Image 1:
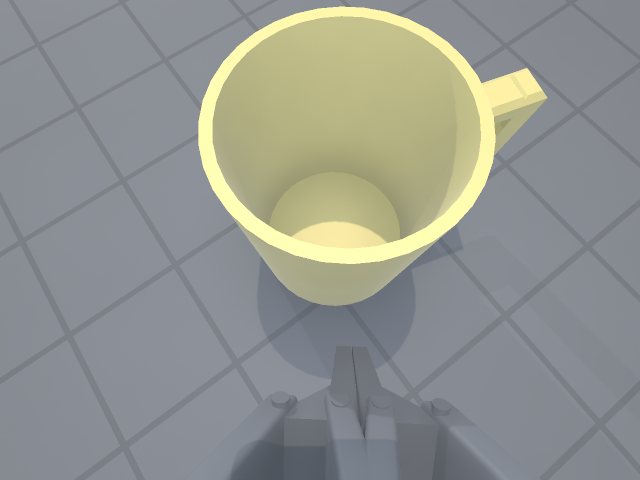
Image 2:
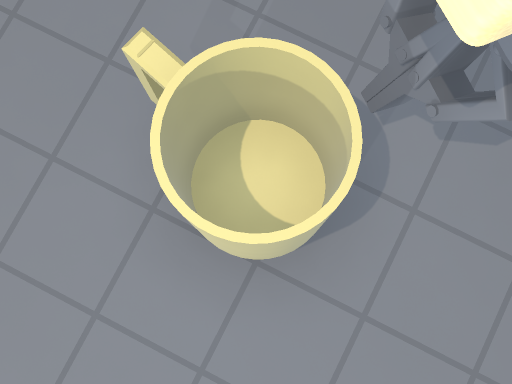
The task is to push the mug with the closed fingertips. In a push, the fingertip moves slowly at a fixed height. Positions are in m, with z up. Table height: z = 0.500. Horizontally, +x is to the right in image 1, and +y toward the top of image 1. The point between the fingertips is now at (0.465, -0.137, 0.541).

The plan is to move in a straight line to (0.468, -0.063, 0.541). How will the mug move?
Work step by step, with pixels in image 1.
The push goes from (350, 374) to (353, 182).
In image 1, it goes mostly up.
The center of mass is at (351, 197).
The push's line passes through the center of mass.
Pushing up, through the center of mass, slides it with almost no turn.
Answer: It slides along with almost no turn.

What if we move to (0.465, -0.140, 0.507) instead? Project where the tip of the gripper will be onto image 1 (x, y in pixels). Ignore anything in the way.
(344, 374)

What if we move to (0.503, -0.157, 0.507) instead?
(434, 417)

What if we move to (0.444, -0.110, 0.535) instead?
(294, 298)
